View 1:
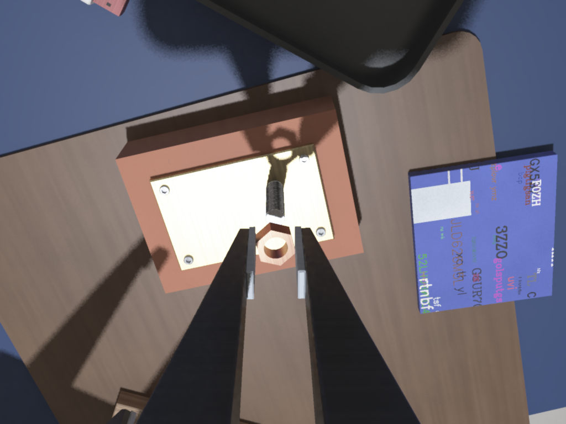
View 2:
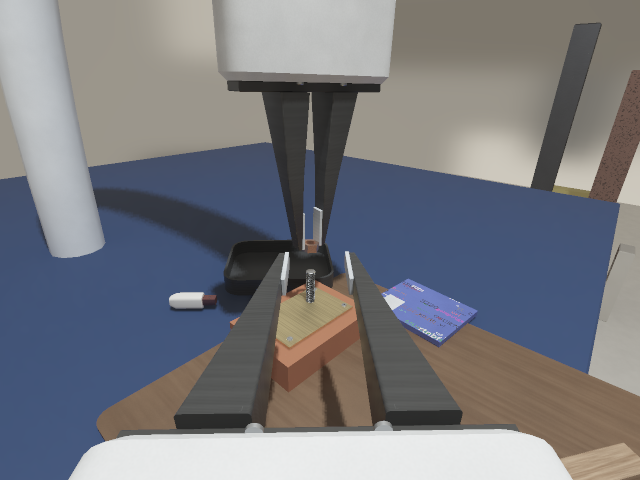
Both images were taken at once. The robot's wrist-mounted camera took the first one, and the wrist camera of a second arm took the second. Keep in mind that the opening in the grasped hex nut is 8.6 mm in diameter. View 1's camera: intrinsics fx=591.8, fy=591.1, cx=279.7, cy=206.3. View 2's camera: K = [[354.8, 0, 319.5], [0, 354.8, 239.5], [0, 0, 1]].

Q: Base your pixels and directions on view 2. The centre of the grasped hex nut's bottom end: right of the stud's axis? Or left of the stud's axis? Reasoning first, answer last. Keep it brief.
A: Leading end at (309, 250), stud at (310, 271)
Gap along the axis ≈ 19.3 mm
Pushed straight on, it lands at (309, 270)
Its miss has a component of 1.1 px left
Scale that way ≈ 1.18 px/mm
Offset = 1.1 / 1.18 = 0.9 mm
=> left
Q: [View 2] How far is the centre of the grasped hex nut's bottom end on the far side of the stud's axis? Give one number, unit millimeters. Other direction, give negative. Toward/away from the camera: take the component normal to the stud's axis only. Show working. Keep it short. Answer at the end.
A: View 2: leading end at (309, 250), stud at (310, 271)
View 1: leading end at (274, 239), stud at (275, 218)
Let g be the gap along the axis, d the offset away from view 2's camera, and s the offset to the right in view 2
s ≈ -0.9 mm
In view 2 it looks 17.2 mm out along the axis: 0.87 g + 0.49 d = 17.2
In view 1 it looks 7.5 mm out along the axis: 0.44 g - 0.76 d + 0.48 s = 7.5
Solving: g = 19.3 mm, d = 0.8 mm
=> 0.8
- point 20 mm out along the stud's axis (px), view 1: (275, 242)
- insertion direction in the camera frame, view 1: [-0.01, -0.42, 0.91]
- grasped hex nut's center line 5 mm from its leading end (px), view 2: (310, 244)
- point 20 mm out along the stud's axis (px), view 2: (310, 249)
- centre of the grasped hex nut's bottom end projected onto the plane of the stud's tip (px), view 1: (274, 215)
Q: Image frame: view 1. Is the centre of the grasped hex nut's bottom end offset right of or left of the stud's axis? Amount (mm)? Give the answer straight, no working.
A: left, 0.4 mm
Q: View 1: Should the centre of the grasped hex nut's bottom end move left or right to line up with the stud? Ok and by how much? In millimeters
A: right, 0.4 mm
